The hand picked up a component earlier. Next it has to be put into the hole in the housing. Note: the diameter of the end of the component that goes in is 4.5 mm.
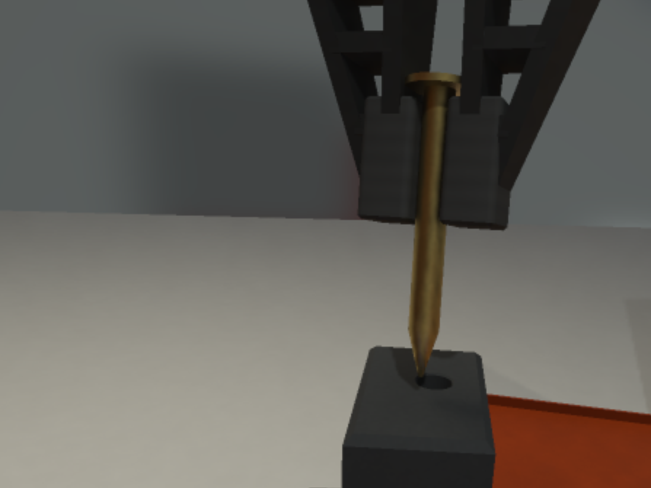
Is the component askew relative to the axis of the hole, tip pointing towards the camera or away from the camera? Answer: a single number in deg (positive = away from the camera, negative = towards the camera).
-12.9
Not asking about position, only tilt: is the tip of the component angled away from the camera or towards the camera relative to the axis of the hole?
Towards
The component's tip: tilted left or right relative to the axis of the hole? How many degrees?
Left, 0.2°
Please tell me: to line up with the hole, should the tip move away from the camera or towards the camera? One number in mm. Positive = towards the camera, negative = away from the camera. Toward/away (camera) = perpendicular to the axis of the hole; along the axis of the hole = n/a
-5.0
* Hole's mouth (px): (434, 381)
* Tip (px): (420, 376)
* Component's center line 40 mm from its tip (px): (439, 93)
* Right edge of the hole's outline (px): (452, 382)
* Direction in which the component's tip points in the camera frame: [-0.07, 0.99, 0.11]
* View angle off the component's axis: 78.3°
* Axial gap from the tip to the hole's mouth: 2.9 mm
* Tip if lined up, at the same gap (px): (435, 363)
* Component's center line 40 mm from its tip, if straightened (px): (438, 84)
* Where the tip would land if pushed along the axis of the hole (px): (419, 394)
